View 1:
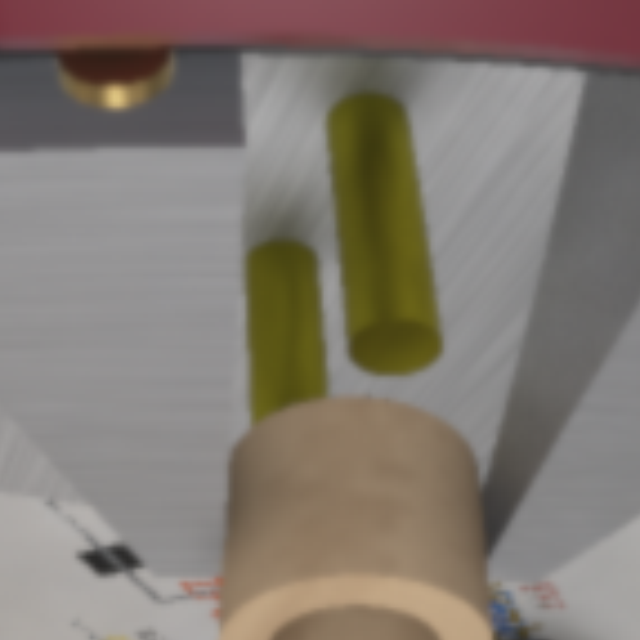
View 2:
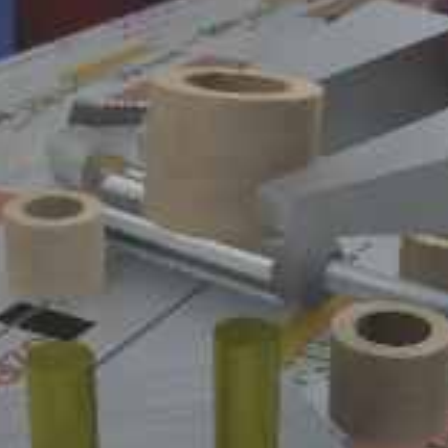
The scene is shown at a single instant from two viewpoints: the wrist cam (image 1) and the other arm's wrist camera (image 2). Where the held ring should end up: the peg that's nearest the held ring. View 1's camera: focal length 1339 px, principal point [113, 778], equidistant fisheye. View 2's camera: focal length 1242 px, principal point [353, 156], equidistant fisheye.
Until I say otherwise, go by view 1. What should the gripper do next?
Swing the held ring's rear end 6 degrees away from the camera, pivoting on its leading end. Move the held ring 5.1 mm right. Then push it straight on.
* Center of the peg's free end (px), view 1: [395, 348]
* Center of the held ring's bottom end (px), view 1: [351, 477]
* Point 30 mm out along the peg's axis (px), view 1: [421, 634]
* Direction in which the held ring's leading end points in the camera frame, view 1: [0.07, -0.91, 0.41]
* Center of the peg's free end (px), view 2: [247, 331]
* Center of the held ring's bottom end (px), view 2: [227, 217]
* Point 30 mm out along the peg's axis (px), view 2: [251, 117]
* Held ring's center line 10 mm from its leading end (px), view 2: [232, 143]
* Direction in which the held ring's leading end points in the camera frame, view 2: [-0.09, 0.97, 0.22]
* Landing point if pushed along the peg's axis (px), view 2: [226, 317]
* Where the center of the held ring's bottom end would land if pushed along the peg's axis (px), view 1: [341, 345]
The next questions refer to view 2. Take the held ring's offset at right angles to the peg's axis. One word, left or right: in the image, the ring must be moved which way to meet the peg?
right
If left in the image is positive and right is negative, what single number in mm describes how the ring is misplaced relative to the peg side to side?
+2.9 mm
